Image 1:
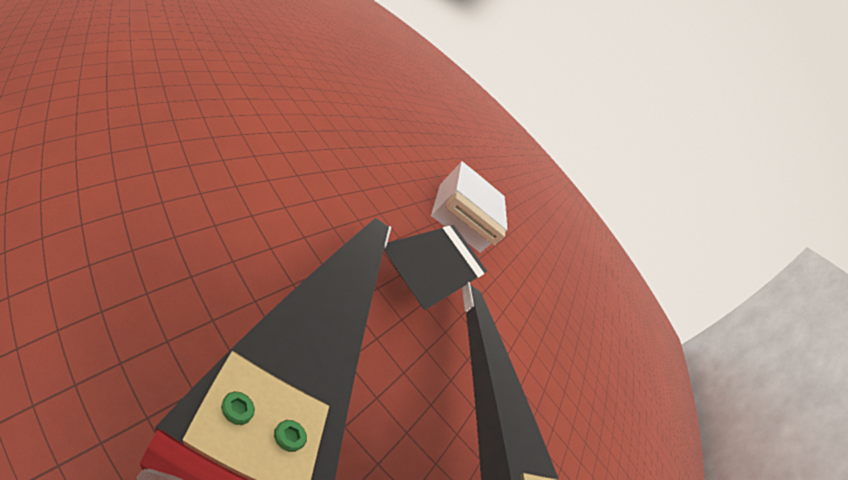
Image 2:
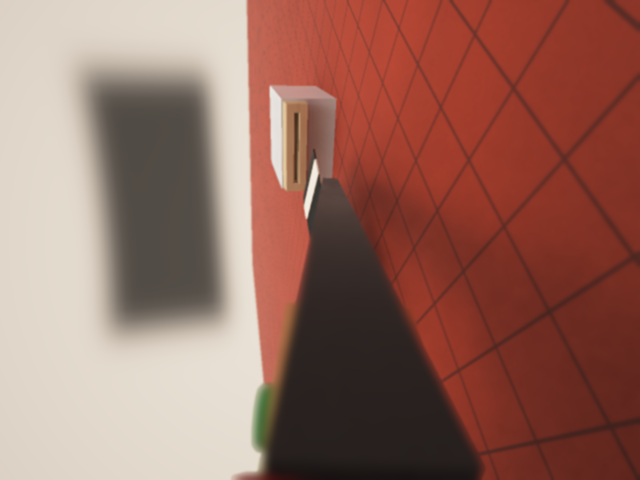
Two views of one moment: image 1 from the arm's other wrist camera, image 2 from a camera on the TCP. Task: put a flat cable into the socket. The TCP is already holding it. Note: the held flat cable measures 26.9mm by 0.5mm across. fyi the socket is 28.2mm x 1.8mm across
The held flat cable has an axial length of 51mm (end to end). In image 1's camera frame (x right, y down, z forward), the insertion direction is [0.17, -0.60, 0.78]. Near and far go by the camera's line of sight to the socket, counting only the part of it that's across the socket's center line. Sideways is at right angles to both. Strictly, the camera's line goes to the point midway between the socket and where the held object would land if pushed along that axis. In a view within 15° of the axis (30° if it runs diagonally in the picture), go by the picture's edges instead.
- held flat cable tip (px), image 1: [470, 247]
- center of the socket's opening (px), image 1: [476, 222]
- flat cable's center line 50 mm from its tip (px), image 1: [403, 276]
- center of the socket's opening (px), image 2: [296, 149]
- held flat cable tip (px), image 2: [308, 175]
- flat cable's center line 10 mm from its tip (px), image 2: [312, 199]
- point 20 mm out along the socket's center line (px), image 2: [306, 164]
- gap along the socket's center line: 24 mm
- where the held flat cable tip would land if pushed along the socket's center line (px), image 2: [296, 155]
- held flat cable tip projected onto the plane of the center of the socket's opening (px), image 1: [472, 219]
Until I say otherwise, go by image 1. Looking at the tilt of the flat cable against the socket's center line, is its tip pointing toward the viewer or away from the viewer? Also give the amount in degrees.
away, 22.8°
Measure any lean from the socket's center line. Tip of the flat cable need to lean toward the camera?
Yes
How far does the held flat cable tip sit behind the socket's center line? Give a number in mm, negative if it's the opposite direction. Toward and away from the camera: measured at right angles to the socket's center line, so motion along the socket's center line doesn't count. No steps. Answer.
-1
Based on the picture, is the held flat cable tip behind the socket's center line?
no
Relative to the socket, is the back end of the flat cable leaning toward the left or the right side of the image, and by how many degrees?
Toward the left side, 25.0 degrees
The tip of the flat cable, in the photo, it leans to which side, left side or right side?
right
